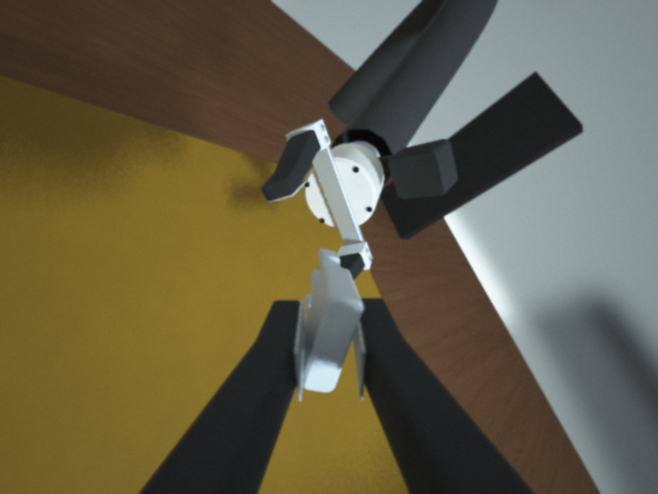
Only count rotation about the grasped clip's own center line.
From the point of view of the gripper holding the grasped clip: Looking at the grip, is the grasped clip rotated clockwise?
Yes
